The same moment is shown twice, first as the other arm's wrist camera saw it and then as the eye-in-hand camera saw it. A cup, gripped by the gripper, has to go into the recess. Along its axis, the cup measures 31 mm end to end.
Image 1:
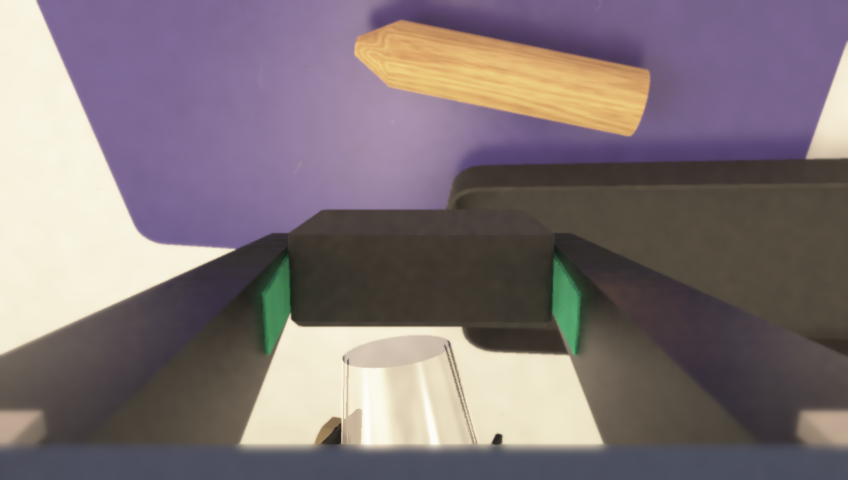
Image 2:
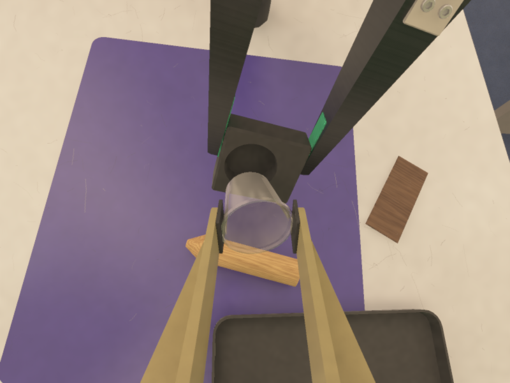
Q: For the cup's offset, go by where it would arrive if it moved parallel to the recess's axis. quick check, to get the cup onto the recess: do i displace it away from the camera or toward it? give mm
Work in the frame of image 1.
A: toward the camera, 7.2 mm

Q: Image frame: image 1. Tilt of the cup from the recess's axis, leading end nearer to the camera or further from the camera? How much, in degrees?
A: Further, 2 degrees

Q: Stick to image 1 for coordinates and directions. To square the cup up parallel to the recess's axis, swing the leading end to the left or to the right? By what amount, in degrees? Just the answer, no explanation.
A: Right, 7 degrees

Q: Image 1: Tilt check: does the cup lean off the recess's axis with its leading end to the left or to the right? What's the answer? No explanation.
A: Left

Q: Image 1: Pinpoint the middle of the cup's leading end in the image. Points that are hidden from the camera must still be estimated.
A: (396, 350)

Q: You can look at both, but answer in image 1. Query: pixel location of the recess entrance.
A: (395, 301)

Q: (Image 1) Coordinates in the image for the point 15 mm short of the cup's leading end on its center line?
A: (404, 410)

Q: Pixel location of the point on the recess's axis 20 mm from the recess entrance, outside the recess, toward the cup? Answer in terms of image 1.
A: (395, 387)

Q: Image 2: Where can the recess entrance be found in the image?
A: (250, 167)

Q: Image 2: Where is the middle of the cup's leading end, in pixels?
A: (248, 190)

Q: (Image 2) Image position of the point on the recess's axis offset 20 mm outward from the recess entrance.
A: (252, 187)

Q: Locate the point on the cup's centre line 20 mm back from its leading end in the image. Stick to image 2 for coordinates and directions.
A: (254, 213)

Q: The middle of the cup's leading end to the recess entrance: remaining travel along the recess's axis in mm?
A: 13.6 mm

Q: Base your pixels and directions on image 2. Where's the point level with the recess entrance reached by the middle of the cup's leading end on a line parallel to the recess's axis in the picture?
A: (247, 176)

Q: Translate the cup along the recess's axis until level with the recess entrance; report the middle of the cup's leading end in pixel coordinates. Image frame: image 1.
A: (396, 294)
